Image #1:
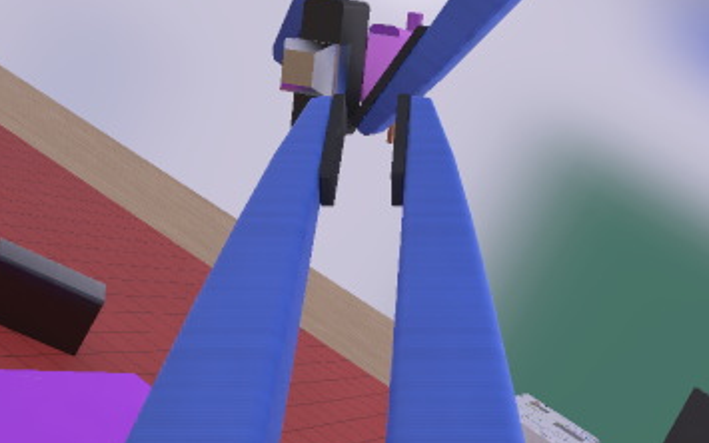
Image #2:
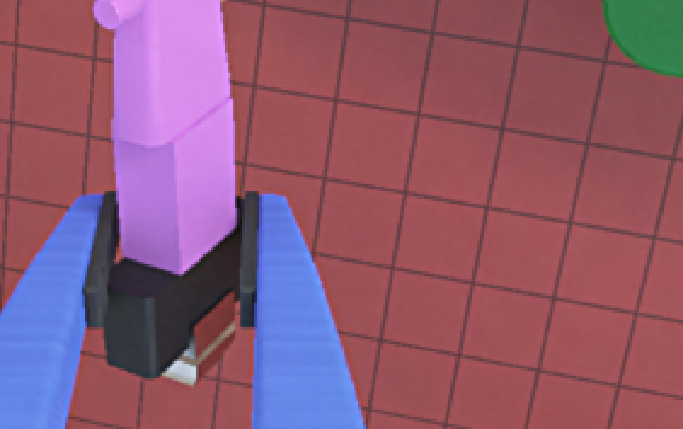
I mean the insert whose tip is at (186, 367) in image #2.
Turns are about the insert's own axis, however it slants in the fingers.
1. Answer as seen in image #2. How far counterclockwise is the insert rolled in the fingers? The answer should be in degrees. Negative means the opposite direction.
-30
